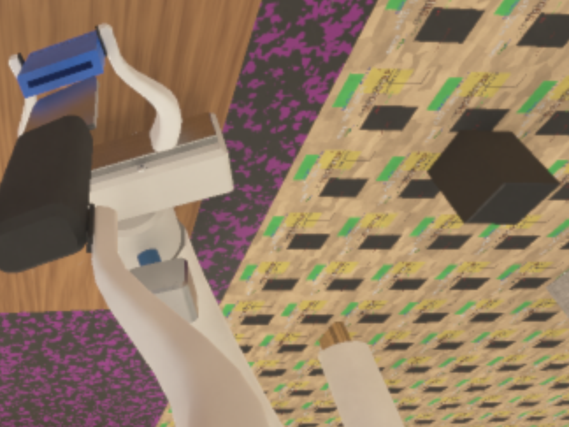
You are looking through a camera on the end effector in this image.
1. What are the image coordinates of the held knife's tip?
(66, 88)
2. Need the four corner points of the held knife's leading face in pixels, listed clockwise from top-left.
(39, 99), (94, 75), (95, 77), (40, 101)
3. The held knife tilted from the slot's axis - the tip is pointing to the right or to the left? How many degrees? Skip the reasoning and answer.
1° left
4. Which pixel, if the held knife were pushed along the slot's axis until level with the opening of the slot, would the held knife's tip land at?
(69, 79)
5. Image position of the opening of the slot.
(59, 74)
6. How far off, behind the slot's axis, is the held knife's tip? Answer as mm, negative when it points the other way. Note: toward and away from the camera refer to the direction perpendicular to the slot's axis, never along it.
1
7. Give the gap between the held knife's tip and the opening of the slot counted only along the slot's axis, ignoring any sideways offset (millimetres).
12
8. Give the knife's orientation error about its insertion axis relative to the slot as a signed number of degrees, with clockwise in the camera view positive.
-5°
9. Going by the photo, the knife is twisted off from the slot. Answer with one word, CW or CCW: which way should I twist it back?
CW
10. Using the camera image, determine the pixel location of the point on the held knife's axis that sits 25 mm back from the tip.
(61, 110)
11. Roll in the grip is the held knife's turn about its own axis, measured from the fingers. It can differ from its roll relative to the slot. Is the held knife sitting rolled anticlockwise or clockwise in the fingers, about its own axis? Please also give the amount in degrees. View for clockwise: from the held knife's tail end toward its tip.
28° anticlockwise
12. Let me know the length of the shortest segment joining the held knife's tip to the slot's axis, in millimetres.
4
